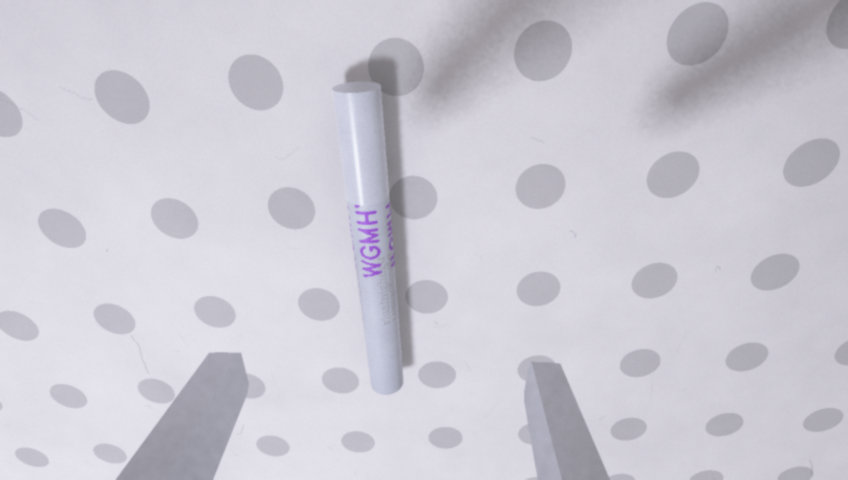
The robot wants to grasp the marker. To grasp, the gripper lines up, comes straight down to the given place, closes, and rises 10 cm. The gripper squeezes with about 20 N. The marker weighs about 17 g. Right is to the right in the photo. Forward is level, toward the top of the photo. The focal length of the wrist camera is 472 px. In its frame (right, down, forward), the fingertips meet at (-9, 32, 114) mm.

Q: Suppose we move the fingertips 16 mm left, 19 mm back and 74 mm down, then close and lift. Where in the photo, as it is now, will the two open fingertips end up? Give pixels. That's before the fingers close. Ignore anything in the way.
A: (280, 263) and (451, 268)

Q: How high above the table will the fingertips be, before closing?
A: 14 mm

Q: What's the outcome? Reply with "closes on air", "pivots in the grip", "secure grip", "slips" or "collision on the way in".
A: slips
